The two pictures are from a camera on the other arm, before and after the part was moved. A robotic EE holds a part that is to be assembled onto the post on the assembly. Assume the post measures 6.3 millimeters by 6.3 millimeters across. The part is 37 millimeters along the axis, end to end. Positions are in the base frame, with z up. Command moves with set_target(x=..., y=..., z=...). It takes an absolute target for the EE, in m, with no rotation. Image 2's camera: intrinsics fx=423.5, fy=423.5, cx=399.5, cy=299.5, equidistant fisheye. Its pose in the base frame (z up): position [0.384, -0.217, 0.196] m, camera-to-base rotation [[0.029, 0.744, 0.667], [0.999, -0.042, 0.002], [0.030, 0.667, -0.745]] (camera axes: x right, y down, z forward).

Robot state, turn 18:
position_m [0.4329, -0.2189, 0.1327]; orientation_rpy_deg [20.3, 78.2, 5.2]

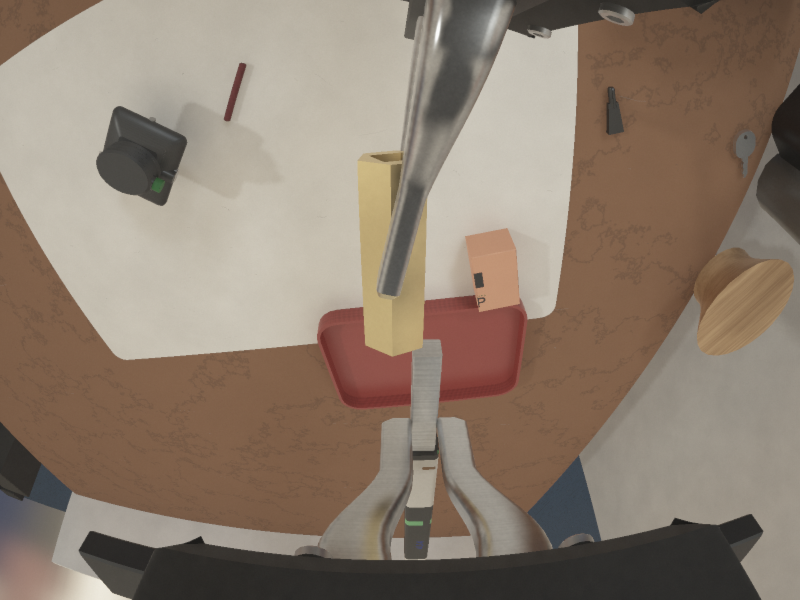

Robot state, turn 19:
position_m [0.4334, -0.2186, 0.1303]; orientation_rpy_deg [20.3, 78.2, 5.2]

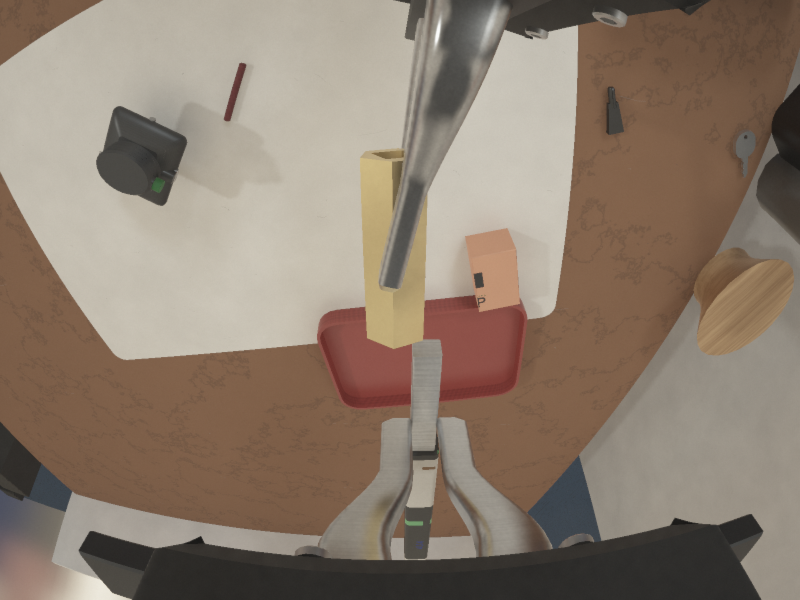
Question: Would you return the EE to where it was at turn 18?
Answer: set_target(x=0.4329, y=-0.2189, z=0.1327)
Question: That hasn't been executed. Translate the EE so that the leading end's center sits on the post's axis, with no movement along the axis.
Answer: set_target(x=0.4336, y=-0.2119, z=0.1307)
